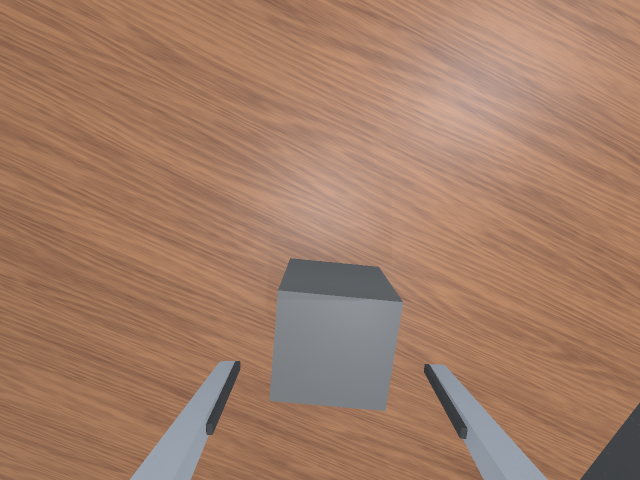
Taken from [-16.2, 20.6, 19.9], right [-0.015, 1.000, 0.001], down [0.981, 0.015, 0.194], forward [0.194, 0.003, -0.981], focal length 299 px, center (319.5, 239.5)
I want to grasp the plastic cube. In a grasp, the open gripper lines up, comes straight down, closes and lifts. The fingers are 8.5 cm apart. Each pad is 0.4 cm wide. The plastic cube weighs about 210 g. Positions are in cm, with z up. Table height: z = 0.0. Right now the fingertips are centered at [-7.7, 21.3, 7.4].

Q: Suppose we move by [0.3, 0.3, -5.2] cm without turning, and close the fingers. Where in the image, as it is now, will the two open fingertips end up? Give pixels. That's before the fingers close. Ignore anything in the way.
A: [267, 320] and [401, 322]

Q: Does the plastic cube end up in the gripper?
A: Yes

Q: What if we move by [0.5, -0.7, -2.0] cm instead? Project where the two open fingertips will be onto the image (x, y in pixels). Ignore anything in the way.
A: [237, 350] and [397, 352]

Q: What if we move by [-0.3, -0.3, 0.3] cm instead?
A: [232, 363] and [420, 366]

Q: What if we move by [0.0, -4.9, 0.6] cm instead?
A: [126, 371] and [318, 374]
